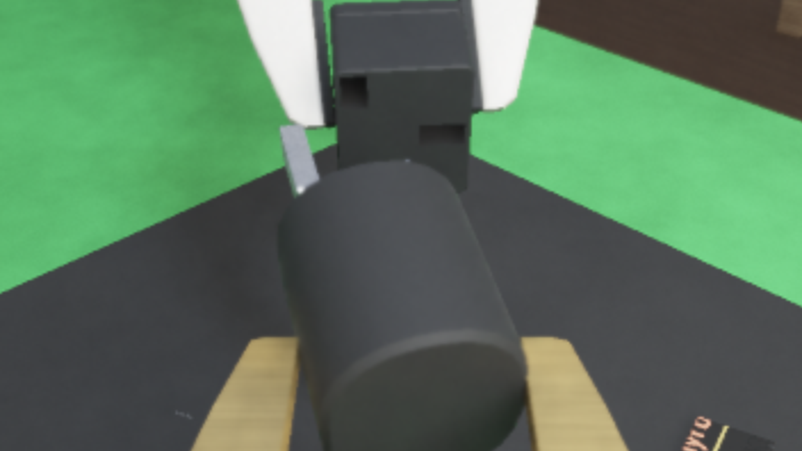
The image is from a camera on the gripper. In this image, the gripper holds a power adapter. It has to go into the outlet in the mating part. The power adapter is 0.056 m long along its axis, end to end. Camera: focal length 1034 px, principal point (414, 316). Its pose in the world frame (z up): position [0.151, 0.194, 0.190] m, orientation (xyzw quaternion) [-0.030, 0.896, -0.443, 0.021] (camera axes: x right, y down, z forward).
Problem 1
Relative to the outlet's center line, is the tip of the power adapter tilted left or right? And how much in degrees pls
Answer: Left, 10°
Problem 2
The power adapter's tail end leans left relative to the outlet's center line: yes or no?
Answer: No
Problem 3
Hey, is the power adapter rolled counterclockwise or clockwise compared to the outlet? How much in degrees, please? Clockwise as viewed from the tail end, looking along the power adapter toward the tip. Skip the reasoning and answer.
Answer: 0°
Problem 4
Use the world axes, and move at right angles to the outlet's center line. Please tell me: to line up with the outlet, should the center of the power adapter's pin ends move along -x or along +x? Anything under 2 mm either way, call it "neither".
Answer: -x
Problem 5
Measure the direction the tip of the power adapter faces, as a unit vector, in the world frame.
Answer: [0.32, -0.92, 0.21]
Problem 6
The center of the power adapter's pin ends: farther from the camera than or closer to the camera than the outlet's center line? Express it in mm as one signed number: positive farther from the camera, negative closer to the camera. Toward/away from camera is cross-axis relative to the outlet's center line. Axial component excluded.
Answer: -4
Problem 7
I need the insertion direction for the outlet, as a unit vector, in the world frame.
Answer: [0.15, -0.97, 0.20]
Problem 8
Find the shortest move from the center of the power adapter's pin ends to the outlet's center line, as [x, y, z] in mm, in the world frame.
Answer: [-11.3, -2.5, -3.5]
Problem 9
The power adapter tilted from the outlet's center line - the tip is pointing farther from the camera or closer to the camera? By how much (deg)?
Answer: Closer, 1°
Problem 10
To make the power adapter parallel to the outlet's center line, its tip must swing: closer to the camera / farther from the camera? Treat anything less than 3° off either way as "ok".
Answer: ok
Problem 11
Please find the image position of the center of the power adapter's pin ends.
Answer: (347, 176)
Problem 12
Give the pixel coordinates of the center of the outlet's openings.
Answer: (404, 136)
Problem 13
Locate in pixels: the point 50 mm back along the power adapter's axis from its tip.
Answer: (417, 386)
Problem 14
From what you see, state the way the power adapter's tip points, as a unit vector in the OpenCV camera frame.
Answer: [-0.26, -0.73, 0.63]
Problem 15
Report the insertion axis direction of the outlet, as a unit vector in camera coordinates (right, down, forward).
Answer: [-0.08, -0.75, 0.65]
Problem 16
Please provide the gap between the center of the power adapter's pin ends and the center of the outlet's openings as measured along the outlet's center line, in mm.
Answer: 15 mm
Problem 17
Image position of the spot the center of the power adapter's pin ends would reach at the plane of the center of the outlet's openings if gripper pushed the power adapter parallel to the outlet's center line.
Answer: (344, 125)
